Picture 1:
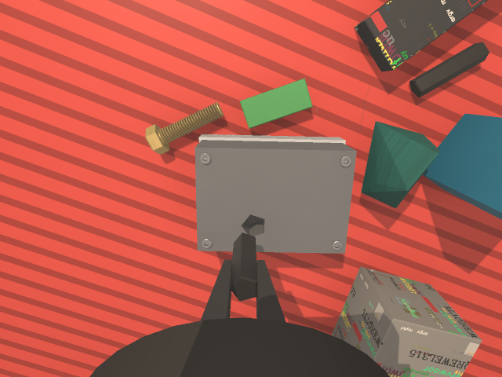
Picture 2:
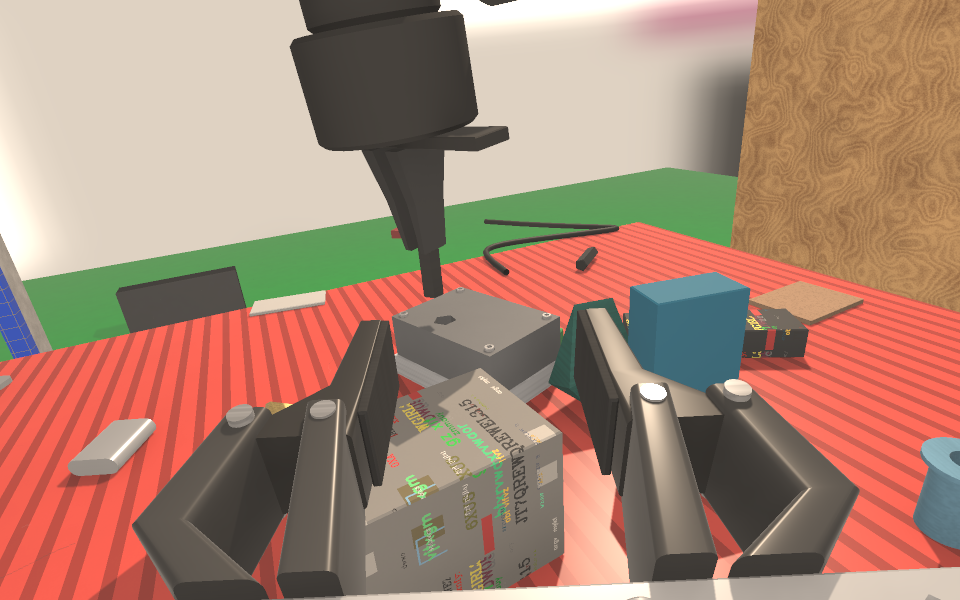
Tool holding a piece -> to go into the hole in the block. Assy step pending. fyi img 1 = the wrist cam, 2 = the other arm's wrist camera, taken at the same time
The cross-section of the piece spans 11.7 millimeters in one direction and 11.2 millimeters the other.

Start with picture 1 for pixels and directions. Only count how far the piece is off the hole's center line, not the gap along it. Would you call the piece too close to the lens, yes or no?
No
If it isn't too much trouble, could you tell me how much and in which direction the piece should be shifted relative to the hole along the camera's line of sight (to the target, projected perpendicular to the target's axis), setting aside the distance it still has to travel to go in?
2.2 mm toward the camera
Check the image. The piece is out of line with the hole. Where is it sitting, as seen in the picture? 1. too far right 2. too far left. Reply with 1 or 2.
2
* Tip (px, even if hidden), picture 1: [245, 242]
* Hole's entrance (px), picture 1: [254, 226]
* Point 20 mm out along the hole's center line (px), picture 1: [254, 241]
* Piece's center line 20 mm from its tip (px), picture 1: [245, 261]
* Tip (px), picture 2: [433, 295]
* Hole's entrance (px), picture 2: [444, 320]
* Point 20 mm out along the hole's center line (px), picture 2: [441, 289]
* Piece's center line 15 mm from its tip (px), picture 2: [430, 271]
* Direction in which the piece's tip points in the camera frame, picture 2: [0.08, 0.92, 0.38]
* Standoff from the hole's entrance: 16.1 mm
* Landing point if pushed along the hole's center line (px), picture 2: [436, 319]
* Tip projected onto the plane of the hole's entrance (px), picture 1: [245, 229]
